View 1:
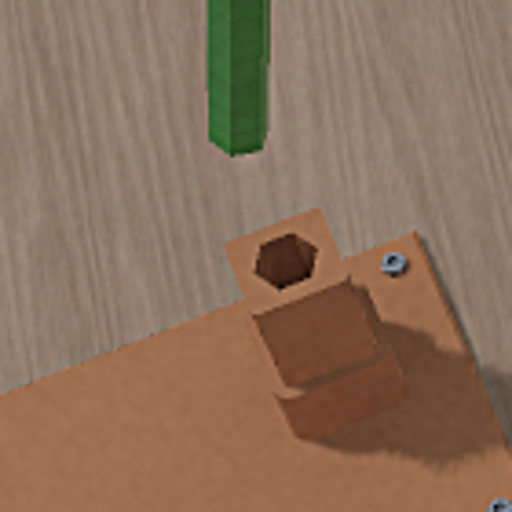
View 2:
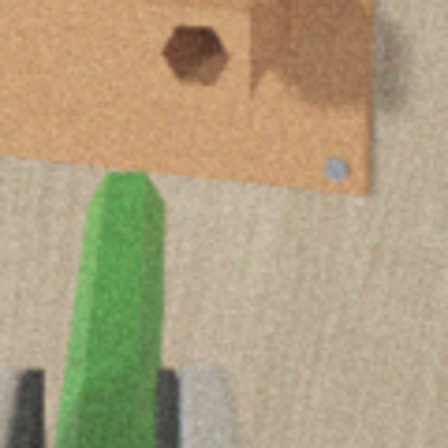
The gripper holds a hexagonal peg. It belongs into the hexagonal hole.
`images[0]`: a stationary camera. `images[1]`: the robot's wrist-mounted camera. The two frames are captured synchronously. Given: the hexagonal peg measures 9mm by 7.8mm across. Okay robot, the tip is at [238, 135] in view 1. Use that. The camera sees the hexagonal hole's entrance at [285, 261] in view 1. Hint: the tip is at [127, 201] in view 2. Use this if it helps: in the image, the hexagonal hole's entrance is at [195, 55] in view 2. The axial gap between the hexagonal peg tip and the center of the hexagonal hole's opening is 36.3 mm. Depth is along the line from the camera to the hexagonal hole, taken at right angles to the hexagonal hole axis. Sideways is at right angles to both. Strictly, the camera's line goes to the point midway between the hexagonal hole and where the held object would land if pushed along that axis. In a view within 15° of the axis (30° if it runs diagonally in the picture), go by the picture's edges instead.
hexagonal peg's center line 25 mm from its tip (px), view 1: [238, 16]
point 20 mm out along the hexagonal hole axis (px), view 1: [254, 187]
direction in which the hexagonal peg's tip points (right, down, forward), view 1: [-0.17, 0.51, 0.84]
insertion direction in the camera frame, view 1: [0.06, 0.40, 0.91]
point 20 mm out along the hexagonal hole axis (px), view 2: [156, 117]
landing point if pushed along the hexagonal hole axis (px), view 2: [202, 72]
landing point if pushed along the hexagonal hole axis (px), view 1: [297, 271]
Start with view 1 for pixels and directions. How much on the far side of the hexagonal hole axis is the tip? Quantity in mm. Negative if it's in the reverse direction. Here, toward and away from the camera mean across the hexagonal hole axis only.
-3
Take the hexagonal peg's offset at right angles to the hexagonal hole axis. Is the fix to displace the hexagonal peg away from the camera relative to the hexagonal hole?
Yes
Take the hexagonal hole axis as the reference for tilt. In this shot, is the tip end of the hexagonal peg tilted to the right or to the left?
It's tilted to the left.
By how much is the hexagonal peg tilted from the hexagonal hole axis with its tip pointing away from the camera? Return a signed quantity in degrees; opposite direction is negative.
-1
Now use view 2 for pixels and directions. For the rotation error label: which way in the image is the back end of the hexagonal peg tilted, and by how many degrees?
Right, 13°
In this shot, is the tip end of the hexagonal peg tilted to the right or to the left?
It's tilted to the left.
